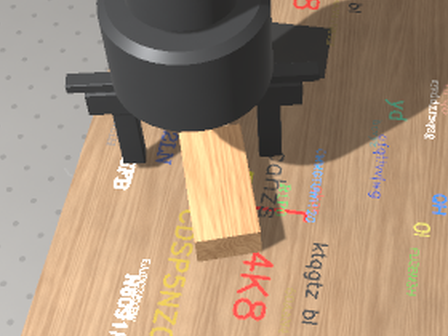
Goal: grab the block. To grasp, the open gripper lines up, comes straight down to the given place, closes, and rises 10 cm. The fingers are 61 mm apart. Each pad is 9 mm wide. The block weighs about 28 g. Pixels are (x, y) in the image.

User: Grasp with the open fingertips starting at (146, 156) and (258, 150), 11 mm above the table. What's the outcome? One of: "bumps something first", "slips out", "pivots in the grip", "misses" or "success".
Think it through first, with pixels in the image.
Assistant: Way in: clear.
The fingers overlap it by 9 mm from their tips.
Width at the pads: 35 mm
Once gripped, the pads press on it about 10° from head-on.
Weight: about 28 g
Center of mass: (219, 191), 25 mm horizontally from the middle of where it's gripped
The pads can hold that.
Answer: success
